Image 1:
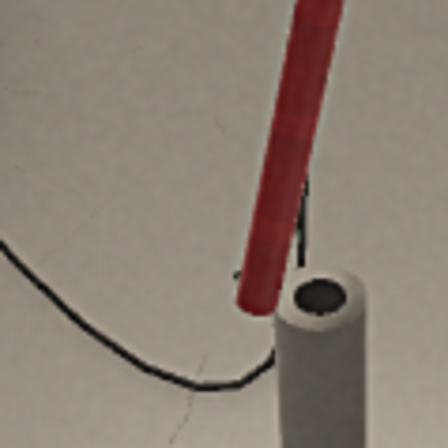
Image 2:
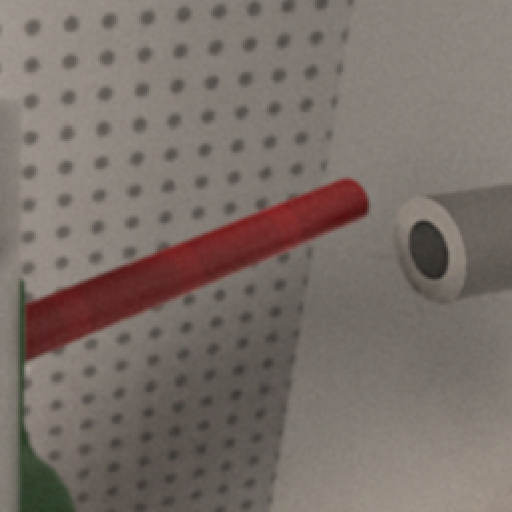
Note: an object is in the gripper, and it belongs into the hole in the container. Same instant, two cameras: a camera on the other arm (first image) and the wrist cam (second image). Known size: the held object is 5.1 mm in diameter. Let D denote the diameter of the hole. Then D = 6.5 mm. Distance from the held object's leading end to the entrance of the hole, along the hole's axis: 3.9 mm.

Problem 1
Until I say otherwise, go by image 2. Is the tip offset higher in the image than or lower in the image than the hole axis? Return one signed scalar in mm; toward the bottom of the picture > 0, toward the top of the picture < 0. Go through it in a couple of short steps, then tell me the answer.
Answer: Tip at (352, 198), hole at (427, 249)
Gap along the axis ≈ 3.9 mm
Pushed straight in, it lands at (381, 194)
Its miss has a component of 61.9 px toward the top of the picture
Scale that way ≈ 9.11 px/mm
Offset = 61.9 / 9.11 = 6.8 mm
Answer: -6.8
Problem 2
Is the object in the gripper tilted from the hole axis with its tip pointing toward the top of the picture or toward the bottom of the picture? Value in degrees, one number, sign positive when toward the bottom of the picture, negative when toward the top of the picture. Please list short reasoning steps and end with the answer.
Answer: Tip at (352, 198)
30 mm back along its center line: (139, 286)
If it were straight, that would be at (107, 234)
The difference has a component of 56.3 px toward the bottom of the picture
At about 9.78 px/mm, that's 56.3 / 9.78 = 5.8 mm
Its rear end leans asin(5.8 / 30) = 11° that way, so its tip points toward the top of the picture
Answer: -11
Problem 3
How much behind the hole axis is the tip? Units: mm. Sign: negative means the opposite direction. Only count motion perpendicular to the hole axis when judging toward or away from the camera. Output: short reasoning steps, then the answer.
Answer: Image 2: tip at (352, 198), hole at (427, 249)
Image 1: tip at (256, 302), hole at (320, 296)
Let g be the gap along the axis, d the offset away from image 2's camera, and s the offset downward in image 2
s ≈ -6.8 mm
In image 2 it looks 6.5 mm out along the axis: 0.81 g + 0.59 d + 0.02 s = 6.5
In image 1 it looks -0.6 mm out along the axis: 0.73 g - 0.68 d - 0.09 s = -0.6
Solving: g = 3.9 mm, d = 5.9 mm
Answer: 5.9
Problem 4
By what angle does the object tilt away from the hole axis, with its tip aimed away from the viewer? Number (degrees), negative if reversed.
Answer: 9
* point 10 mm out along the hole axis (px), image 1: (318, 234)
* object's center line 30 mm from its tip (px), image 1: (303, 78)
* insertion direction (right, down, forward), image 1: [0.02, 0.81, 0.59]
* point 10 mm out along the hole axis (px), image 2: (347, 263)
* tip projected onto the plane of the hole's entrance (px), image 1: (257, 327)
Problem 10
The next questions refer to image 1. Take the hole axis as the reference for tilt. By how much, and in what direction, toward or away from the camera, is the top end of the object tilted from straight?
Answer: 7° away from the camera
